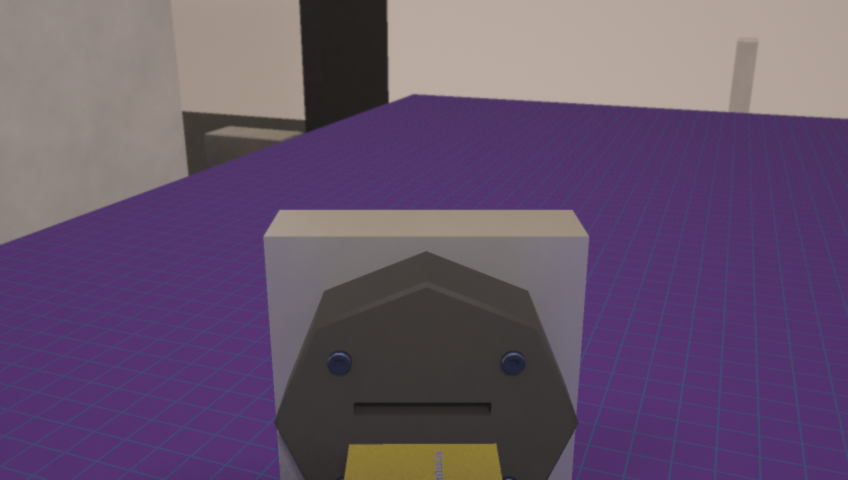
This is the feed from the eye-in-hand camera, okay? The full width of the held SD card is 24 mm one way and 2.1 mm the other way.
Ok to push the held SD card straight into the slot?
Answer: Yes. It's lined up and straight, so slide it straight in.
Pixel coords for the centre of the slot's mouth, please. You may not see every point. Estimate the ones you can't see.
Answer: [422, 408]
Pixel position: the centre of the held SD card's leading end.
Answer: [422, 448]
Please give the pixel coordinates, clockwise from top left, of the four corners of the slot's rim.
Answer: [353, 402], [491, 402], [491, 415], [353, 415]
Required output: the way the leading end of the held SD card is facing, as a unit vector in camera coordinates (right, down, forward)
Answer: [-0.01, -0.32, 0.95]
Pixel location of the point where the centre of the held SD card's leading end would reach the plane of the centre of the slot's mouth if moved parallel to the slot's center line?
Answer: [422, 409]
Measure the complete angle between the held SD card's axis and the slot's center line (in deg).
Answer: 0
